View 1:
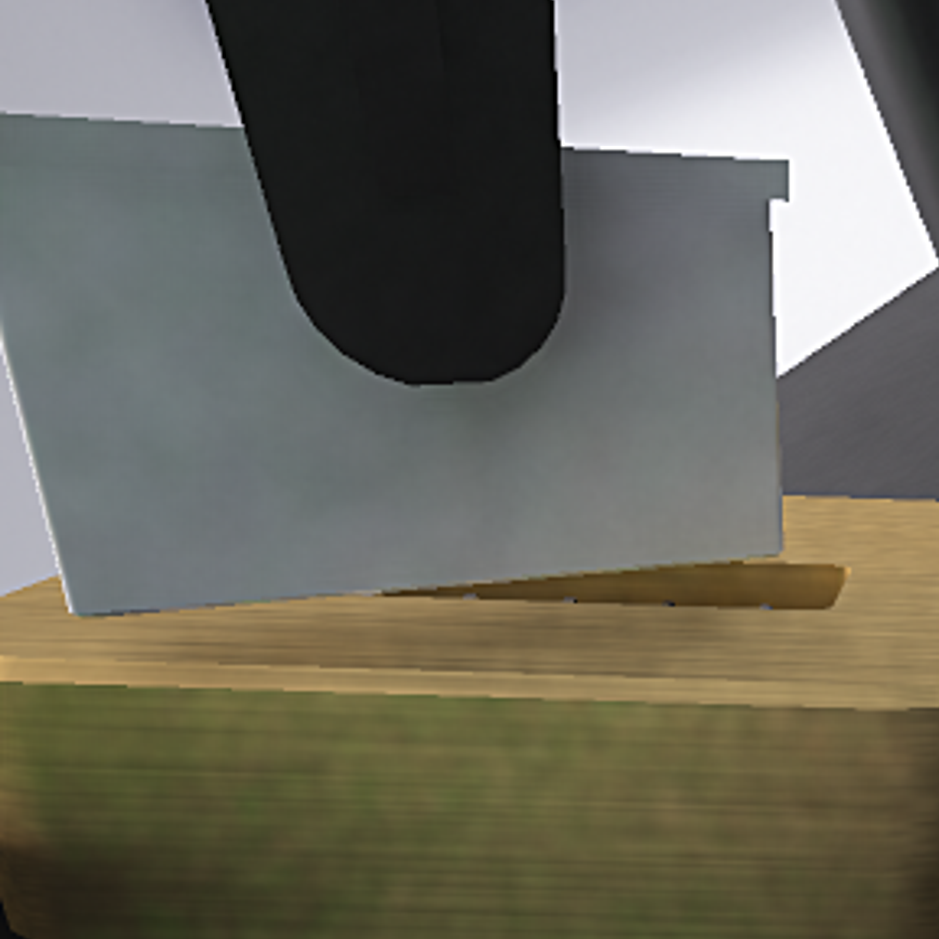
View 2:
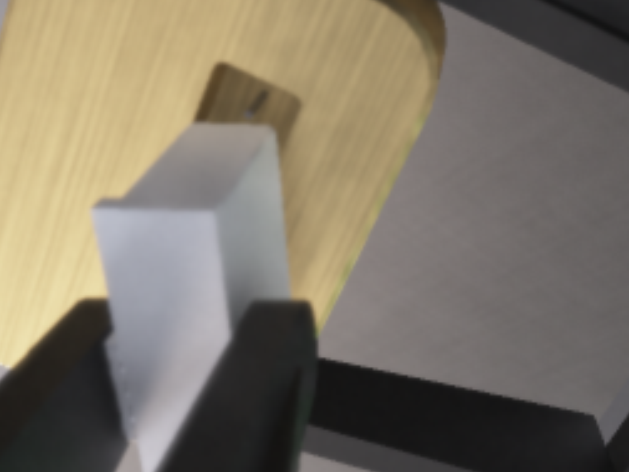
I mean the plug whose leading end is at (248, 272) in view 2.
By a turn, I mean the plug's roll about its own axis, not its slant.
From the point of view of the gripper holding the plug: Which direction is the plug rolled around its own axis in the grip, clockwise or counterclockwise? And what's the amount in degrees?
clockwise, 1.0 deg

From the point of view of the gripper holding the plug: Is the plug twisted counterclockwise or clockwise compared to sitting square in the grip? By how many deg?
clockwise, 1.0 deg

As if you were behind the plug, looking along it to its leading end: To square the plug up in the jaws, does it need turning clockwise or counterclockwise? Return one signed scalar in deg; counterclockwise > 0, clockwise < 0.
1.0
